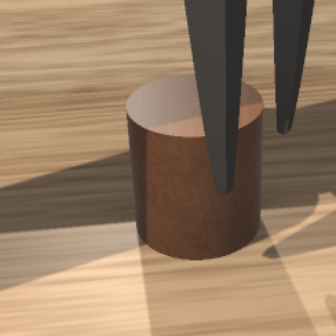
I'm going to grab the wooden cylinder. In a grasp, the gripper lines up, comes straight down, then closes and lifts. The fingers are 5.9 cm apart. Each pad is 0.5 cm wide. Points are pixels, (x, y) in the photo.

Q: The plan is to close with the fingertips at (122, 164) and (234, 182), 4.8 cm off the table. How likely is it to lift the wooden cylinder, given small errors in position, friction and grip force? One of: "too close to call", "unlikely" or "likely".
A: unlikely
